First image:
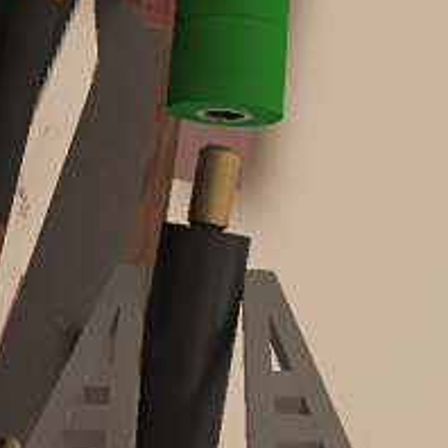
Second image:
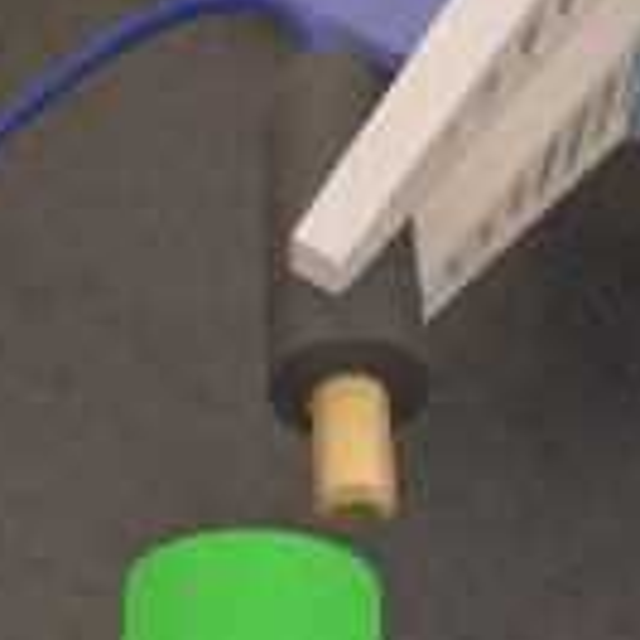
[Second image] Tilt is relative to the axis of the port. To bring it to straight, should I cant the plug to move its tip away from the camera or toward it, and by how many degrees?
Tip away from the camera, 5°
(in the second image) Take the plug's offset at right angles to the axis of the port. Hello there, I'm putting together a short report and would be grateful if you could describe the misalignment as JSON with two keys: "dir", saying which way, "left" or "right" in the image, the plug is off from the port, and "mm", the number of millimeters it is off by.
{"dir": "right", "mm": 7.1}
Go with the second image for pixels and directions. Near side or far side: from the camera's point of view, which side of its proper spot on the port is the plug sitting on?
Far side
